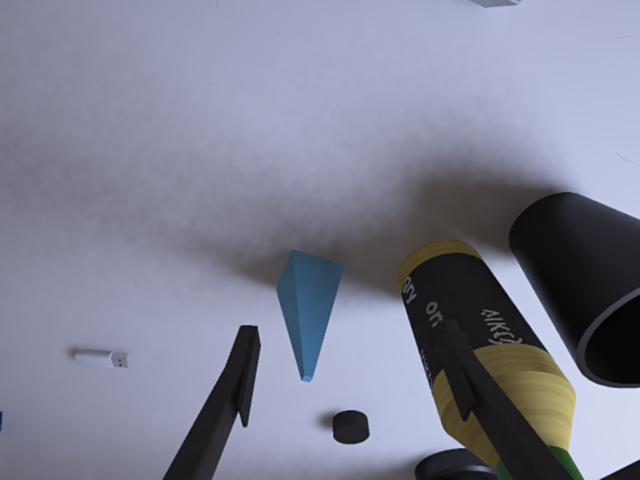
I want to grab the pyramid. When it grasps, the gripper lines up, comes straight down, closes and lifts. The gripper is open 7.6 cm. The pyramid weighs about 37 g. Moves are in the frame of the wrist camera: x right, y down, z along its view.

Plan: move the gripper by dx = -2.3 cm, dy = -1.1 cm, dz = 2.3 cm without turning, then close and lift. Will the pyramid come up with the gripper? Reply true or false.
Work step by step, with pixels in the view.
Open fingertips: [222, 300] and [374, 296]
Their height above the table: 5.5 cm
Way in: clear.
Between the pads: nothing. They close 1.6 cm to the side of it.
Answer: false
